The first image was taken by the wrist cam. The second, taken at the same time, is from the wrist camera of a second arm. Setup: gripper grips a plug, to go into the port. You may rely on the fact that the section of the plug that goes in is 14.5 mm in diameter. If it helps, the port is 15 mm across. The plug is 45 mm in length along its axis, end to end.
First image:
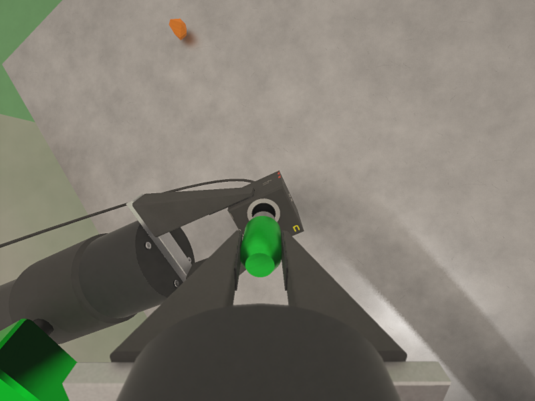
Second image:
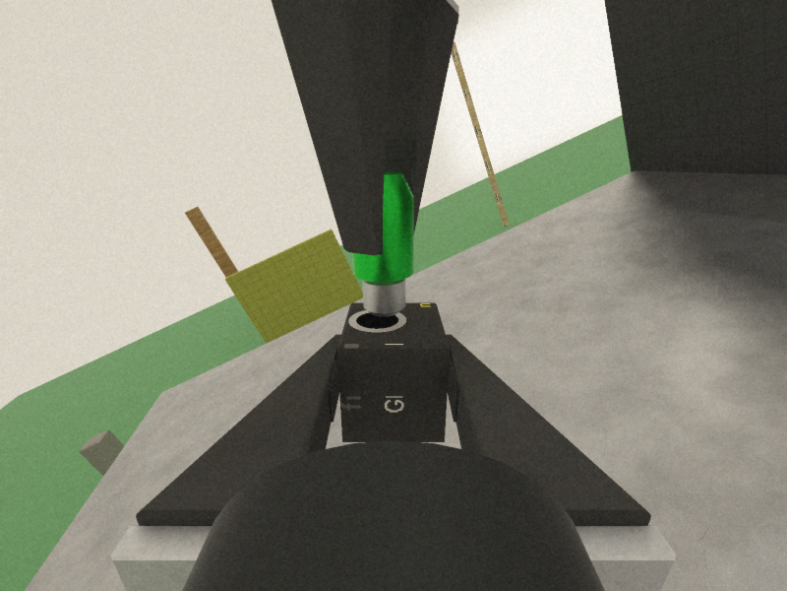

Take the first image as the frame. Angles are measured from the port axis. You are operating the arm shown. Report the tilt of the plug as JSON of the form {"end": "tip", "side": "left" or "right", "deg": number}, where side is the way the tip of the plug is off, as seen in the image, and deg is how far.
{"end": "tip", "side": "right", "deg": 2}

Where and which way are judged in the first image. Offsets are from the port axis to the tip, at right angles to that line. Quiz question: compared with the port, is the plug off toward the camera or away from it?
Away from it

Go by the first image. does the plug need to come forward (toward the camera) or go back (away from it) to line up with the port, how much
forward, 3 mm

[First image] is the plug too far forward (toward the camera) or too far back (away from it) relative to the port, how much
too far back, 3 mm
